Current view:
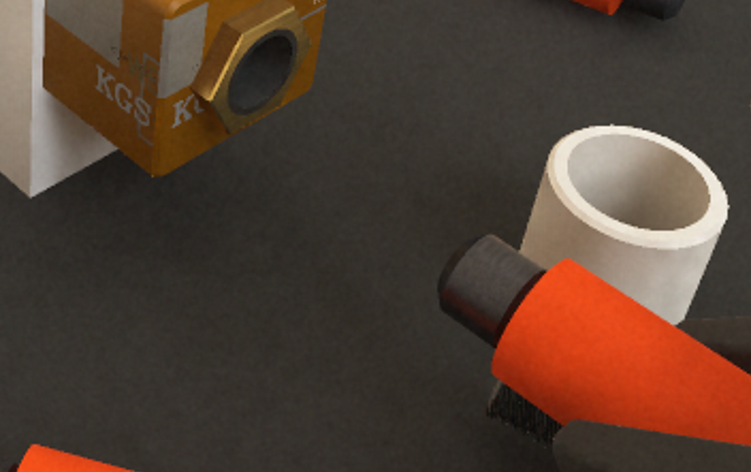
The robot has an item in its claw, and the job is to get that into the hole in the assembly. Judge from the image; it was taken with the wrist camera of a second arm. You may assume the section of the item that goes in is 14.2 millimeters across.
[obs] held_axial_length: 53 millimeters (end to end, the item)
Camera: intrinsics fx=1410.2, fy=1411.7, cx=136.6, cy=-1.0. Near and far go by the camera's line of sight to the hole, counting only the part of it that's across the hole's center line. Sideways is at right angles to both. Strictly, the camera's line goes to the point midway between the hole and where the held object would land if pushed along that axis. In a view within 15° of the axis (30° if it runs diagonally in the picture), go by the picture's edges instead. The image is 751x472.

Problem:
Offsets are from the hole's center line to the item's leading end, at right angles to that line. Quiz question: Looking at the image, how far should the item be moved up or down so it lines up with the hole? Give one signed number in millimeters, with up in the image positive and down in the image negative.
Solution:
+7.4 mm

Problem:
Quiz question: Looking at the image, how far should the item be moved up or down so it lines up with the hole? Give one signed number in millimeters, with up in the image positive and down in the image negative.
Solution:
+7.4 mm

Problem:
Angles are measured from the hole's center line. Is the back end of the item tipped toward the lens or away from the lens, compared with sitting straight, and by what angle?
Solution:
Away from the lens, 2°

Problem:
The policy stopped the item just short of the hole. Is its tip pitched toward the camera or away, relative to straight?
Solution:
Its tip is pitched toward the camera.

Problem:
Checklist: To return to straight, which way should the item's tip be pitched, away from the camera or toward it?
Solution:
The tip should be pitched 2° away from the camera.

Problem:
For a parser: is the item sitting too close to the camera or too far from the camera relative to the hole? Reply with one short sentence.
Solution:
It is too close to the camera.

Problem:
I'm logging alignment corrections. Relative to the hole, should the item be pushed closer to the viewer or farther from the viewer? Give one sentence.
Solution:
It should be pushed farther from the viewer.

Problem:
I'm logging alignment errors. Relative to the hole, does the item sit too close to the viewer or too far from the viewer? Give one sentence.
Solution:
It sits too close to the viewer.

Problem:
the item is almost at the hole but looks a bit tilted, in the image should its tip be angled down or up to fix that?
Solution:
its tip should be angled up.

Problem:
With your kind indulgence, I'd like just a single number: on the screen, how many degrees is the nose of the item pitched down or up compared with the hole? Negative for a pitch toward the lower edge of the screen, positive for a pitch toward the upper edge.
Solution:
-2°
